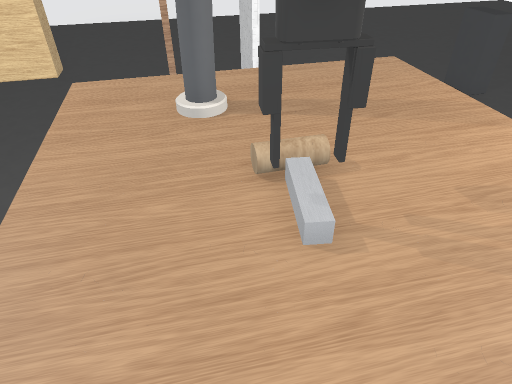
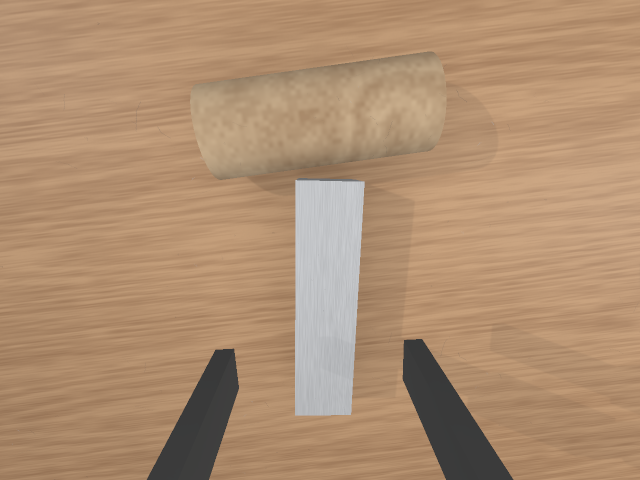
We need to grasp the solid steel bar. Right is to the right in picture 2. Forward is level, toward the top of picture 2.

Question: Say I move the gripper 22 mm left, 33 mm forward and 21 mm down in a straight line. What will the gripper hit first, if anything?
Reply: Nothing
